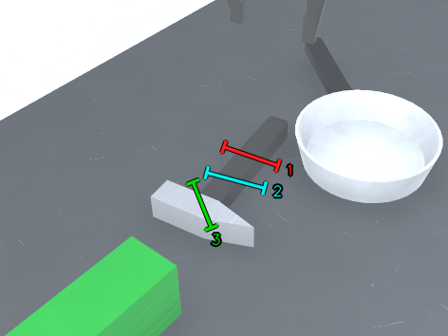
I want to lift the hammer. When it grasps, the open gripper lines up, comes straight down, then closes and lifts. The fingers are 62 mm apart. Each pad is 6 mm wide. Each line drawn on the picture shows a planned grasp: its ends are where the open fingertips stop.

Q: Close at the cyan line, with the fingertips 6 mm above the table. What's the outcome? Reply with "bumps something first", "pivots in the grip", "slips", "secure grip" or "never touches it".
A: pivots in the grip
